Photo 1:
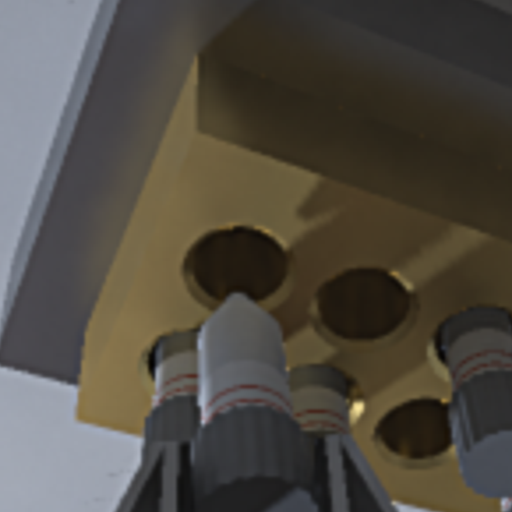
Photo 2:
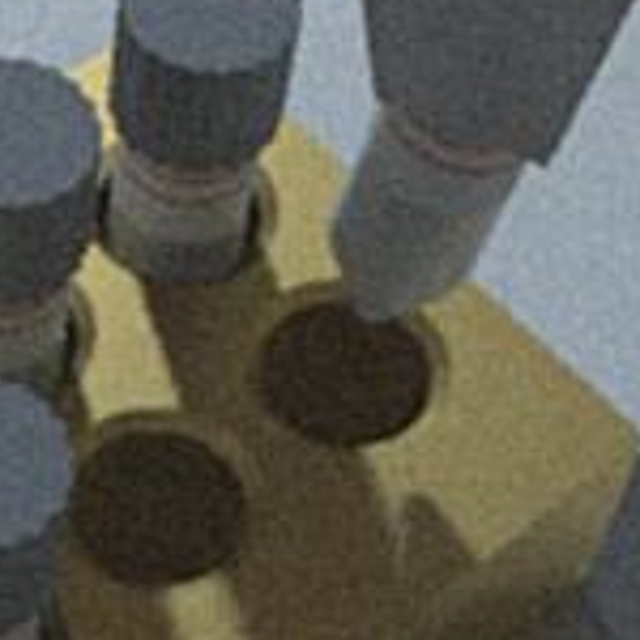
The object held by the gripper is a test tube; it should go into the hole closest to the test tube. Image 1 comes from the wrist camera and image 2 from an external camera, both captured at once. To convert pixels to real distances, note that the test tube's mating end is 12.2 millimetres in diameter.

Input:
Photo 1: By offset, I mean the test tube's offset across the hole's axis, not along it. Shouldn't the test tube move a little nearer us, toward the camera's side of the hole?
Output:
No
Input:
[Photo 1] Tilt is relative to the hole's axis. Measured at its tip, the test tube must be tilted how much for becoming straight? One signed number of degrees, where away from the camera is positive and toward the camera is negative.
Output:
-6°
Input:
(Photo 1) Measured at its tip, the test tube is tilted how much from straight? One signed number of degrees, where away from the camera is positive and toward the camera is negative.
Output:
+6°
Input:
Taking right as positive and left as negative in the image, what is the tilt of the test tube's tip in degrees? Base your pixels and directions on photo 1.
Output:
-2°
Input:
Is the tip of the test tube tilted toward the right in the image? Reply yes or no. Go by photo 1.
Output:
no
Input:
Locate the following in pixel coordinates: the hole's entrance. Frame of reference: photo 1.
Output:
(240, 271)
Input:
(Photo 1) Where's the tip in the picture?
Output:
(237, 301)
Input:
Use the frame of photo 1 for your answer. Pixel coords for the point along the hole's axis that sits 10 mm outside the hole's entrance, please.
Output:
(241, 310)
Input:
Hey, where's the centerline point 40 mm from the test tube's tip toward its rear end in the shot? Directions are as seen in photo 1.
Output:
(251, 467)
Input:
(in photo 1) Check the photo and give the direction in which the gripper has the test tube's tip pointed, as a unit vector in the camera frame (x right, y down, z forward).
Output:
[-0.15, -0.59, 0.80]
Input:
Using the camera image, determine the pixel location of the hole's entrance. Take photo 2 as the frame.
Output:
(347, 363)
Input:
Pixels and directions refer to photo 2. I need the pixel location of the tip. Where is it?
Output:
(372, 306)
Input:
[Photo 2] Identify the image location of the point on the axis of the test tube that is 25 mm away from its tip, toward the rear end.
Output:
(445, 146)
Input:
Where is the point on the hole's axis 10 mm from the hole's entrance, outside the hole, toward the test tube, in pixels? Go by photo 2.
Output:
(364, 298)
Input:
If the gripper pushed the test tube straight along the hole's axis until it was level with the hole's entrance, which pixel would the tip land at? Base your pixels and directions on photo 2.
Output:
(357, 362)
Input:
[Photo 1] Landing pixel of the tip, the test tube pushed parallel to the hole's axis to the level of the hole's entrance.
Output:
(236, 268)
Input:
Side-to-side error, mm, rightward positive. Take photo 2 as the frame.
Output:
0.8 mm
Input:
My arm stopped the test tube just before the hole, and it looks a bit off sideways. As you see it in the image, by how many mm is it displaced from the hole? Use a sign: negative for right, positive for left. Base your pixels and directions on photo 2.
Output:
-0.8 mm
